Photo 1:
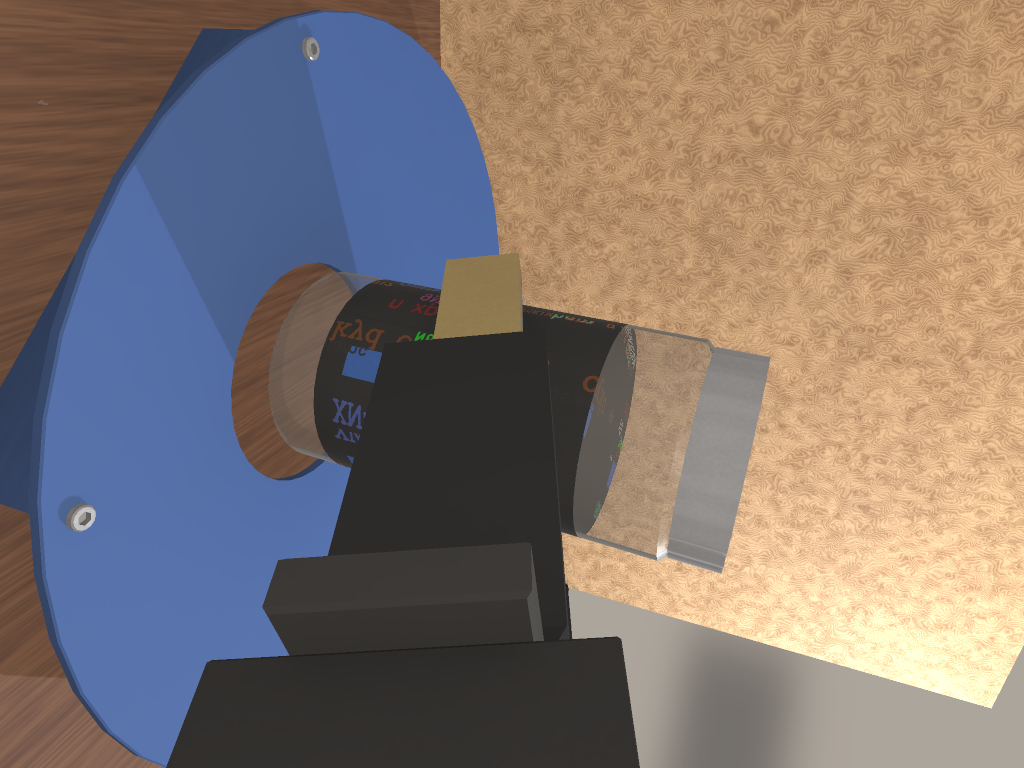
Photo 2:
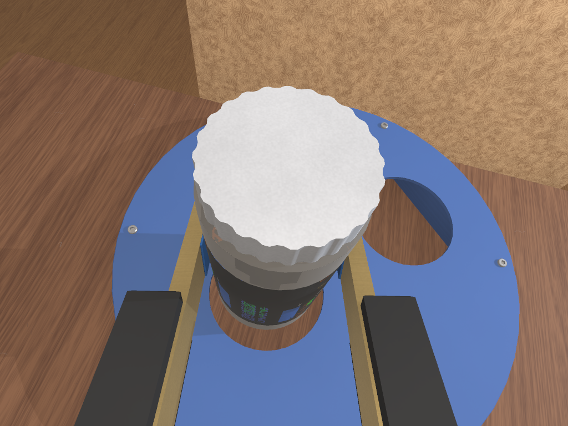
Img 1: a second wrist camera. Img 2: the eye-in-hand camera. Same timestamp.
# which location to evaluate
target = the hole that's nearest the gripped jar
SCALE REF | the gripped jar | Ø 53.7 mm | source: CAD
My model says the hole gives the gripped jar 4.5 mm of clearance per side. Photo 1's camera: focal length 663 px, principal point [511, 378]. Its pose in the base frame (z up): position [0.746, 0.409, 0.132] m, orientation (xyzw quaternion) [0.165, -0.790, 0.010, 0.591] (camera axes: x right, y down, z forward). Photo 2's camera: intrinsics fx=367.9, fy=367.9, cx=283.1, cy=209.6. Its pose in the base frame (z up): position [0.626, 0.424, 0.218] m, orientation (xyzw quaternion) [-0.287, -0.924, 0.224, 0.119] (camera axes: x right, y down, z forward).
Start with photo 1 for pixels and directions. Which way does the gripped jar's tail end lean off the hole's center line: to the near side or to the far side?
Near side
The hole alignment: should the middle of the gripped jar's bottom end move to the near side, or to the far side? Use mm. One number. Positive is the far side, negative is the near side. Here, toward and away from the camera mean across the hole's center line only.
-3.4
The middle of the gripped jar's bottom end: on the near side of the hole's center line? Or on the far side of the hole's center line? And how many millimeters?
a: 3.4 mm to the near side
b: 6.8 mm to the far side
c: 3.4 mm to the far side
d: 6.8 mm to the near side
c
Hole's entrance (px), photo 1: [310, 372]
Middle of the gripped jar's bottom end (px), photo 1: [328, 363]
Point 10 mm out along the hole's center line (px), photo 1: [340, 379]
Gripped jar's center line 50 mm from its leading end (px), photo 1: [484, 401]
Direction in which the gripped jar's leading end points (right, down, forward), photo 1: [-0.92, -0.21, 0.33]
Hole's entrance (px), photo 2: [267, 290]
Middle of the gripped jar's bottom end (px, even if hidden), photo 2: [266, 279]
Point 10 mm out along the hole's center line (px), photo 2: [268, 284]
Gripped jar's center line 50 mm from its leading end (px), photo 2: [273, 247]
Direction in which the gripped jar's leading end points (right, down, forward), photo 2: [-0.09, 0.44, 0.89]
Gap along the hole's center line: 3.1 mm
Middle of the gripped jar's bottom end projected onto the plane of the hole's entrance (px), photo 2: [266, 281]
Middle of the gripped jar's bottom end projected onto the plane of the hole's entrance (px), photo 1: [319, 361]
